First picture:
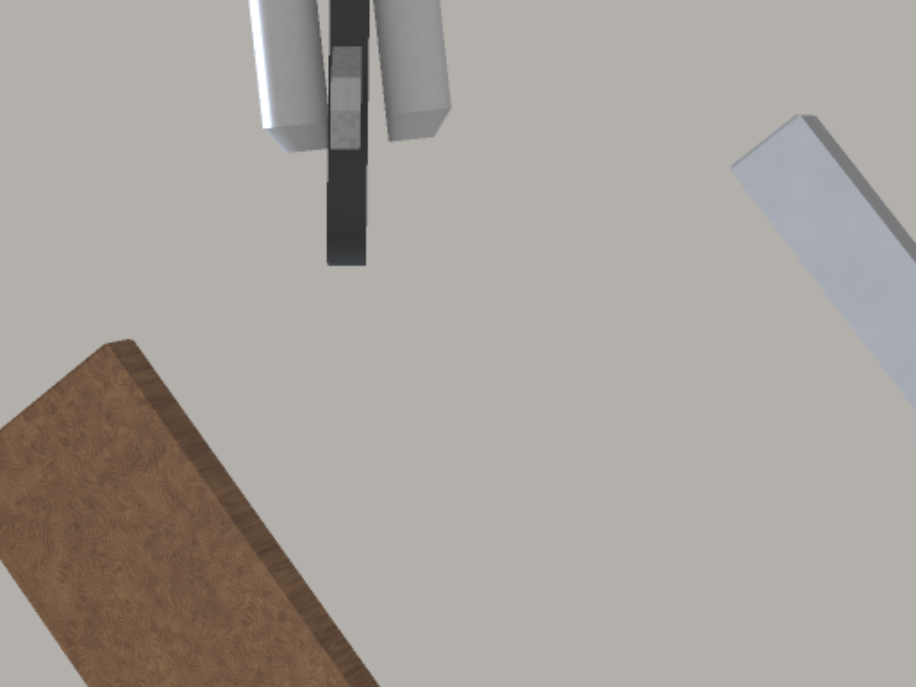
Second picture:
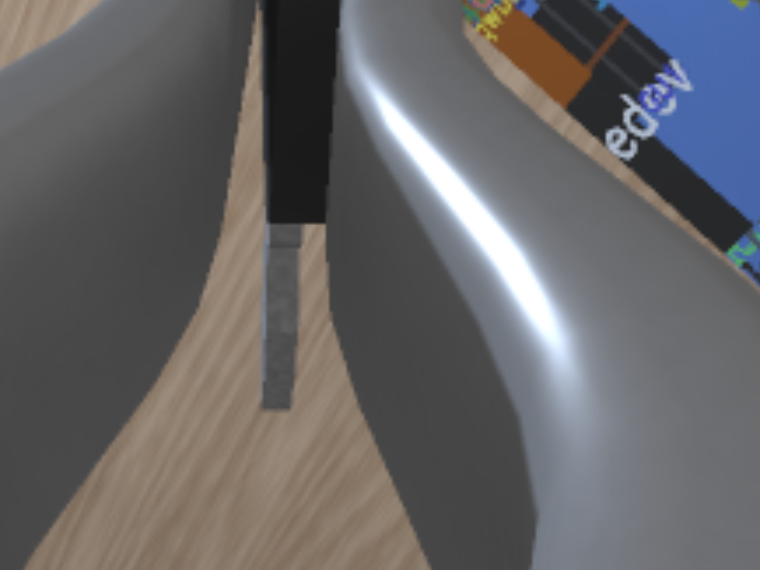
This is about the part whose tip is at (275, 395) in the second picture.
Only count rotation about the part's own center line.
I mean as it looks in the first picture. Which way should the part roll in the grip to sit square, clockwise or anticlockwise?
Anticlockwise
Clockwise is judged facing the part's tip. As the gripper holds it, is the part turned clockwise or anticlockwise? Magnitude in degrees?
Clockwise, 7°
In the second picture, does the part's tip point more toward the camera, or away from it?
Away
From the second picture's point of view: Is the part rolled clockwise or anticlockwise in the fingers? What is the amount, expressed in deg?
Anticlockwise, 7°
